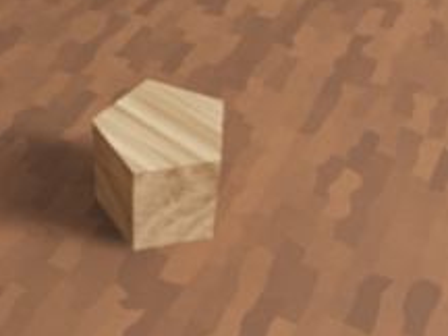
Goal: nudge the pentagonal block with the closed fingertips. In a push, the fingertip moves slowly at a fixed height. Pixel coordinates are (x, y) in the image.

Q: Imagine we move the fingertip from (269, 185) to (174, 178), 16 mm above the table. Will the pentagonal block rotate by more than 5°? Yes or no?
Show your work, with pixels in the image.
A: In the image, it goes mostly left.
The center of mass is at (162, 165). Projected to the push's height, it's at (161, 177).
The push's line passes through the center of mass.
Pushing left, through the center of mass, slides it with almost no turn.
Answer: No
